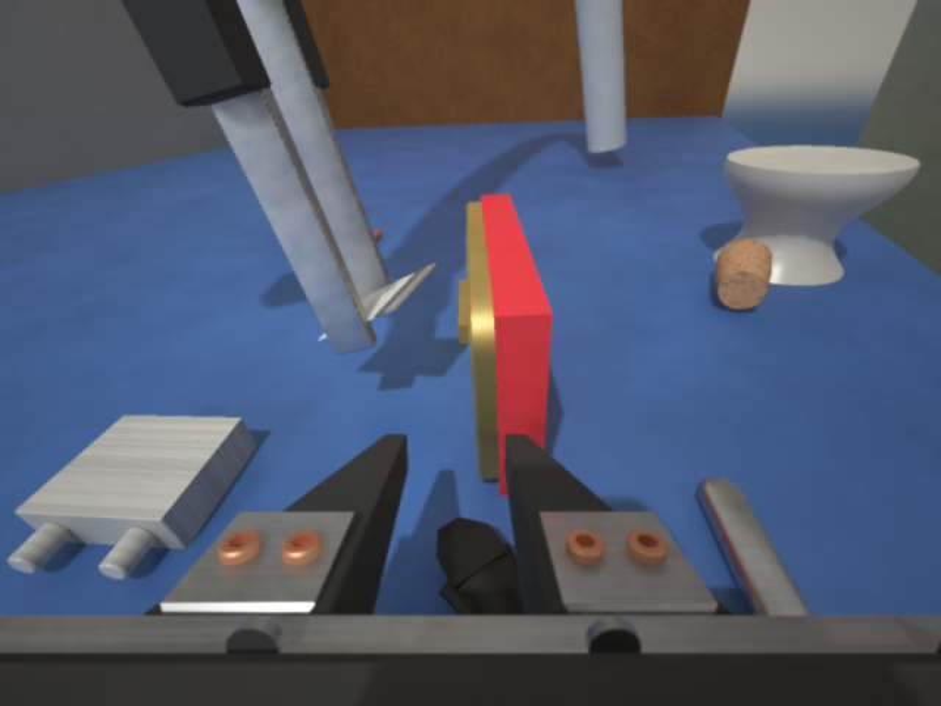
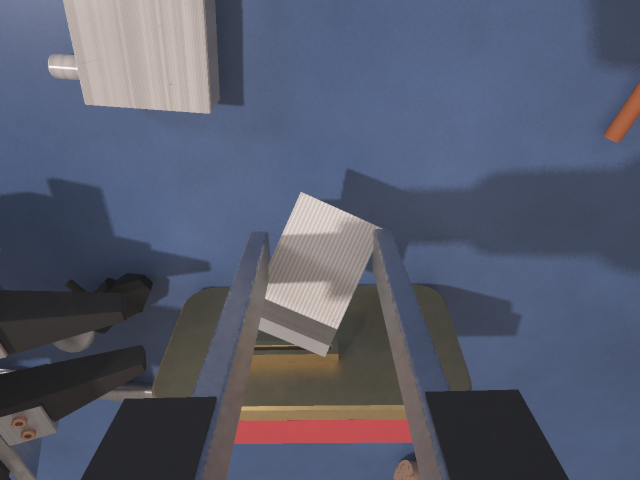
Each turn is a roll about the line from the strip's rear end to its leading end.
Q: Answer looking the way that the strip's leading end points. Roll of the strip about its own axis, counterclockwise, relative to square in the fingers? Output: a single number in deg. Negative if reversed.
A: 5
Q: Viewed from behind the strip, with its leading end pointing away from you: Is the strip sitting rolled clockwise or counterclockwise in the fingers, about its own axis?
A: counterclockwise
